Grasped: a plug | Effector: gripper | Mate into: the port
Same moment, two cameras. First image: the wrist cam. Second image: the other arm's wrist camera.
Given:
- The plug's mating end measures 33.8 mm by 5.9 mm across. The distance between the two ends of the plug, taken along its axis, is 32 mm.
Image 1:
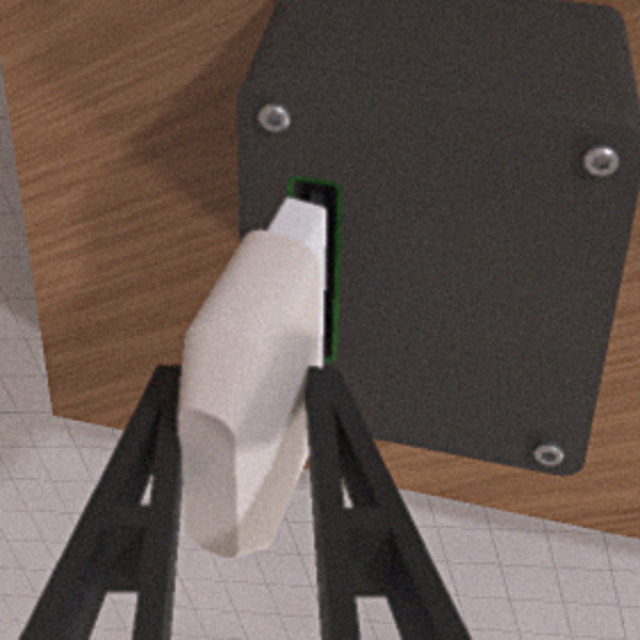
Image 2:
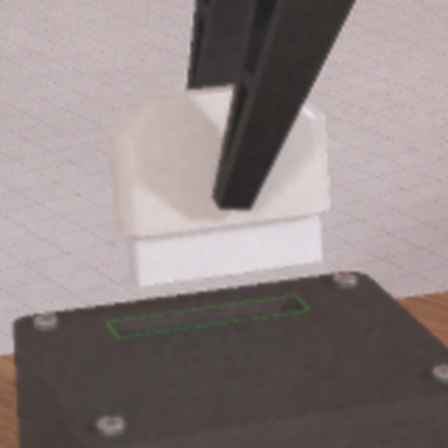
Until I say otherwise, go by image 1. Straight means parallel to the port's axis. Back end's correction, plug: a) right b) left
a
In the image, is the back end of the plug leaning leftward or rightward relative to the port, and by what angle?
Leftward, 10°
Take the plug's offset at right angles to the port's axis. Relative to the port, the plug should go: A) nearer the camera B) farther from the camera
B
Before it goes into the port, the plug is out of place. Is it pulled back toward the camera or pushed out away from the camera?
Pulled back
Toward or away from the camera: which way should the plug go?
Away from the camera
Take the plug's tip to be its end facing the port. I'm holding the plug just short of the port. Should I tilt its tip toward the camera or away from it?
Away from the camera.
